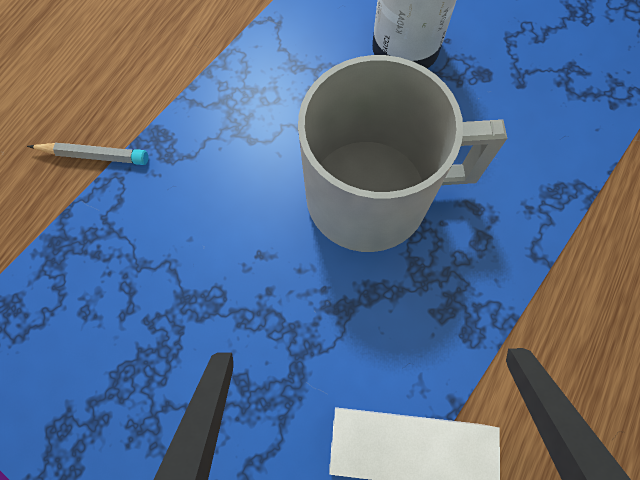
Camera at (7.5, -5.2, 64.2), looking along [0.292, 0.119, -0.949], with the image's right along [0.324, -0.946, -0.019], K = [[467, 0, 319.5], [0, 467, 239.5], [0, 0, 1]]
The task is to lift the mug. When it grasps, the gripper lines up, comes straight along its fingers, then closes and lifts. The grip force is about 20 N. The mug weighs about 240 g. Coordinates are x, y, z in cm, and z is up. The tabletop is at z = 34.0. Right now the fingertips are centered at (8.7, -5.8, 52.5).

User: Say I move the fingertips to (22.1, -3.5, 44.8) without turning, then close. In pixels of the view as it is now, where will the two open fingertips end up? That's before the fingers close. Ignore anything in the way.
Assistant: (323, 87) and (460, 84)

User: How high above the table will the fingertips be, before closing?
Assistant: 10.8 cm

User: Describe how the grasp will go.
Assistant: The fingers miss it, and close on air.
